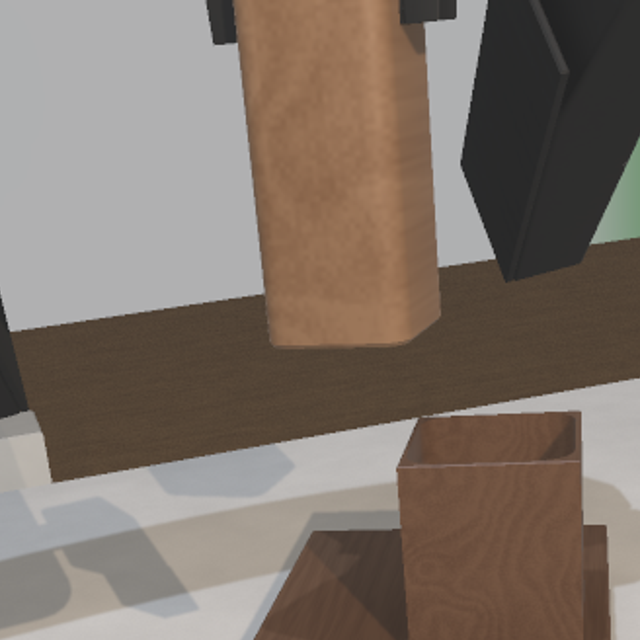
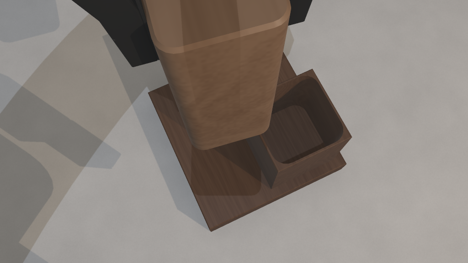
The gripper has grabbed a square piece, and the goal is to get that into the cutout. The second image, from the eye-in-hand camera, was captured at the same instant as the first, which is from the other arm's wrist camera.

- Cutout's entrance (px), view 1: [493, 437]
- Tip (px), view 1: [357, 333]
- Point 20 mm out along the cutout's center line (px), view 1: [489, 362]
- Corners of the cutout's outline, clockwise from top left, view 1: [422, 418], [576, 411], [574, 459], [402, 465]
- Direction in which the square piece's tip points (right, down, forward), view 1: [0.09, 0.92, 0.38]
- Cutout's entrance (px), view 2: [295, 118]
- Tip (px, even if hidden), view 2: [222, 105]
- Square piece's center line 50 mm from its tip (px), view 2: [217, 58]
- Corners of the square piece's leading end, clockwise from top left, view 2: [176, 82], [247, 63], [270, 129], [195, 151]
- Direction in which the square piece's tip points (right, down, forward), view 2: [0.02, 0.31, 0.95]
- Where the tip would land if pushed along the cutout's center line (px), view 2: [224, 122]
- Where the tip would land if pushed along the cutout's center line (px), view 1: [365, 426]
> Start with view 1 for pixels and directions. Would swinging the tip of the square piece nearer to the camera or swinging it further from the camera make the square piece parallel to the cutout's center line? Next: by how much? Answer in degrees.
Further, 1°
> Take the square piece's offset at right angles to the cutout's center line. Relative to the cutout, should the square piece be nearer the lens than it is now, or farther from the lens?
Nearer
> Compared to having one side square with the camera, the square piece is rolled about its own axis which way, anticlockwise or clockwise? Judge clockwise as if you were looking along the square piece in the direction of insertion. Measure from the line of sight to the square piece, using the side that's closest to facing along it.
Clockwise
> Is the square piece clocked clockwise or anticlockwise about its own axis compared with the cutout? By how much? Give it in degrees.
Clockwise, 9°
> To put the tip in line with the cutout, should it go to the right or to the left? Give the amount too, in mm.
Right, 34 mm
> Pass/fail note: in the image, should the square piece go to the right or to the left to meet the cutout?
To the right
